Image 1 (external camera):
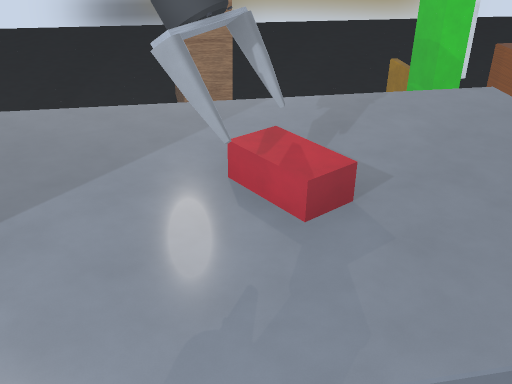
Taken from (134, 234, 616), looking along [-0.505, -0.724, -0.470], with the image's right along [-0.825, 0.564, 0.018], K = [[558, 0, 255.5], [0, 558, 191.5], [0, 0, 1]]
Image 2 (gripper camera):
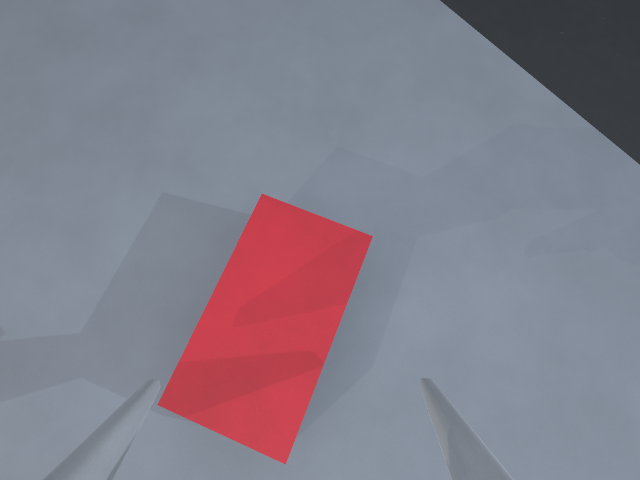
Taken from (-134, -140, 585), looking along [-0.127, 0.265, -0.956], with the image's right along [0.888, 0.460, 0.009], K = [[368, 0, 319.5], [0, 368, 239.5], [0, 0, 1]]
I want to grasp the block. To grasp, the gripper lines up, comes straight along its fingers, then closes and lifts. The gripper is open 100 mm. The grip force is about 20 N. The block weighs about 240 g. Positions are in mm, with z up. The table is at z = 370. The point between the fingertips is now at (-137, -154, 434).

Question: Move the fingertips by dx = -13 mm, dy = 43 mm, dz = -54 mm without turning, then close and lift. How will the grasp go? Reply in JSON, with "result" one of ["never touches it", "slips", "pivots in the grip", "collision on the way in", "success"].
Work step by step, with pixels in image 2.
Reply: Open fingertips: (224, 291) and (402, 291)
Their height above the table: 9 mm
Way in: a finger hits the block at (201, 330).
Answer: {"result": "collision on the way in"}

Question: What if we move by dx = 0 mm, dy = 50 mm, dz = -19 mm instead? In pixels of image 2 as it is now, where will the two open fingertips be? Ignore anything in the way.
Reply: (237, 279) and (450, 279)

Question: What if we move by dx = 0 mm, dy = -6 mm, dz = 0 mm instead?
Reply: (150, 399) and (413, 398)

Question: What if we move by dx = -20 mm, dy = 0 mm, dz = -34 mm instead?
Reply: (153, 356) and (361, 356)

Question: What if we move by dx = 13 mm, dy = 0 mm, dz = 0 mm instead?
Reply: (187, 399) and (450, 399)
